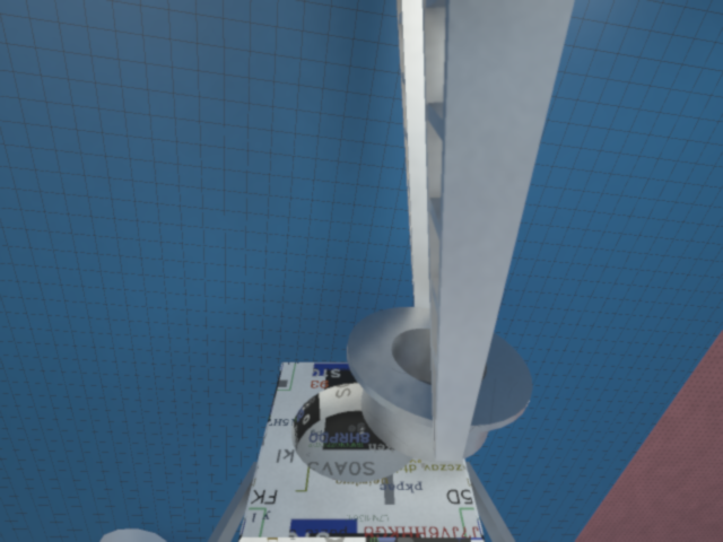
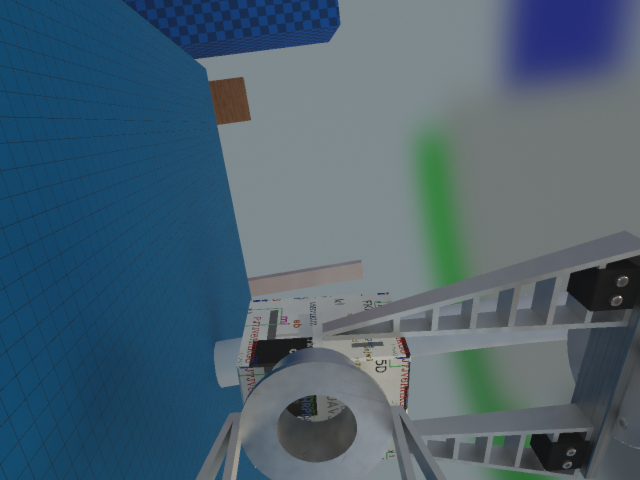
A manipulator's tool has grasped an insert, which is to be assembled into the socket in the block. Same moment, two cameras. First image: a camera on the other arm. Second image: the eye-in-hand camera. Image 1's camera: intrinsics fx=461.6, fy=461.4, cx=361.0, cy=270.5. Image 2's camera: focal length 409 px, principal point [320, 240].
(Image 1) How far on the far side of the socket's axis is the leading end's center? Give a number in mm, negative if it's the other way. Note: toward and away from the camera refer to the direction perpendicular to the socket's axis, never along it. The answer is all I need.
3.4

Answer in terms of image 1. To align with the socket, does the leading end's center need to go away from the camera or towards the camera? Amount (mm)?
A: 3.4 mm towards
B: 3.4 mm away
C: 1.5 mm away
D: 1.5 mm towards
A

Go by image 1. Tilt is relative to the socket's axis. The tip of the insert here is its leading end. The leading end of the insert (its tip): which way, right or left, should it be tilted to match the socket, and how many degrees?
Right, 9°

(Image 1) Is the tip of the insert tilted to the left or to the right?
The tip is tilted to the left.
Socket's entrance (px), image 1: [356, 426]
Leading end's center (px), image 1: [423, 409]
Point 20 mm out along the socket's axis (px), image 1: [356, 368]
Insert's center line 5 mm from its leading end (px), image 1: [427, 395]
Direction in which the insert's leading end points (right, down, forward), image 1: [-0.15, 0.88, 0.45]
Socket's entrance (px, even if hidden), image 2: [322, 419]
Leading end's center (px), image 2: [315, 391]
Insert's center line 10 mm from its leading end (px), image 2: [316, 411]
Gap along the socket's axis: 4.4 mm
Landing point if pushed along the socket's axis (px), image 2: [315, 382]
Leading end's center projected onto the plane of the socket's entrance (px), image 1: [422, 421]

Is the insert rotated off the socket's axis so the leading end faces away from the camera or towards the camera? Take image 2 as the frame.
Away

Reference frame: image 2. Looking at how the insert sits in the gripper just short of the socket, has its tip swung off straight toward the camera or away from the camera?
Its tip has swung 9° away from the camera.

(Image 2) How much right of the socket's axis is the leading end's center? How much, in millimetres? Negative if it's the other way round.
-2.1

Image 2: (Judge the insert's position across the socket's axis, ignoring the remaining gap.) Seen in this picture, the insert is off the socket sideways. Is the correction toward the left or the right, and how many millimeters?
Toward the right, 2.1 mm
